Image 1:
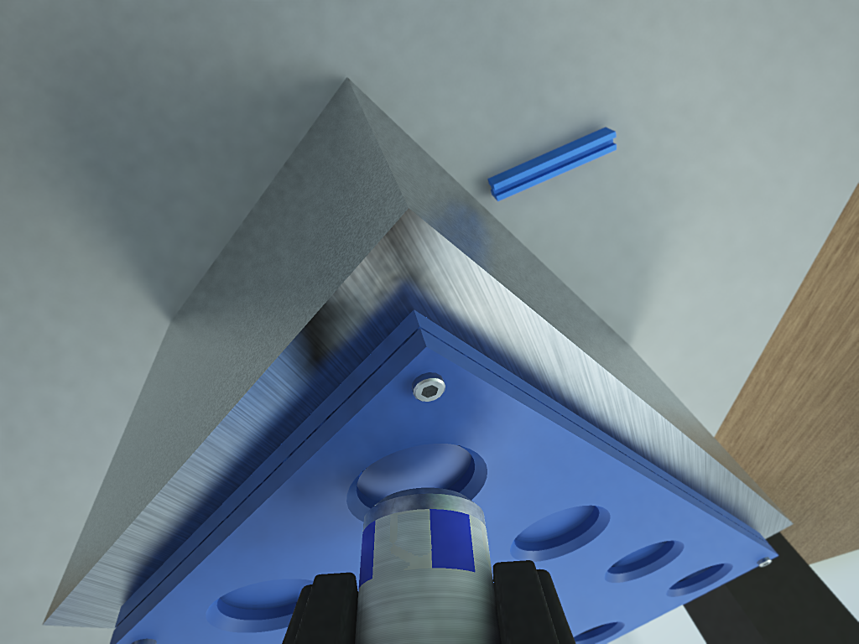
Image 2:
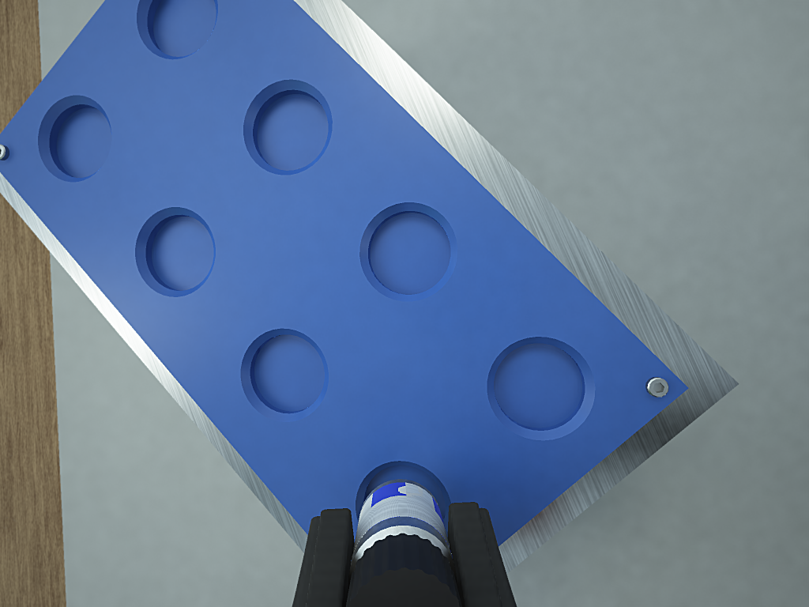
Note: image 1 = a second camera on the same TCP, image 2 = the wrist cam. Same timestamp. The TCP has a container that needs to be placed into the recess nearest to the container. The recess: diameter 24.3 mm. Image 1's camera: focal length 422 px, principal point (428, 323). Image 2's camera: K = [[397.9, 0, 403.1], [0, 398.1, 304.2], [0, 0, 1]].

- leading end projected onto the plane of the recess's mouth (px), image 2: (402, 509)
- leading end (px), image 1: (423, 509)
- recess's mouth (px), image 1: (419, 489)
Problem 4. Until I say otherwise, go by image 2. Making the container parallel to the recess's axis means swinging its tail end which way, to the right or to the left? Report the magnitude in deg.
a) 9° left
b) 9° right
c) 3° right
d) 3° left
a
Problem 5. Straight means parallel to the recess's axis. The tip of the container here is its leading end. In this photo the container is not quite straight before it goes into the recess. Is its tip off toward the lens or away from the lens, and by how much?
Away from the lens, 8°
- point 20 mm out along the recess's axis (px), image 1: (444, 601)
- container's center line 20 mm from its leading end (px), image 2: (401, 558)
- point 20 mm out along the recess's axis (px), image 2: (389, 553)
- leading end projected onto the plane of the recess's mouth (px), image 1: (419, 489)
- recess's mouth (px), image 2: (402, 509)
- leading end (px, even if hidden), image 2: (400, 517)
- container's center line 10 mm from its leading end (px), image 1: (425, 568)
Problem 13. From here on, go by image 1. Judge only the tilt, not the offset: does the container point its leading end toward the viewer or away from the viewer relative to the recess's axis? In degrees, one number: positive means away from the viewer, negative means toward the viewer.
-5
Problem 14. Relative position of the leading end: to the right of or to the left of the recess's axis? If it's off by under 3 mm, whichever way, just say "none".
none
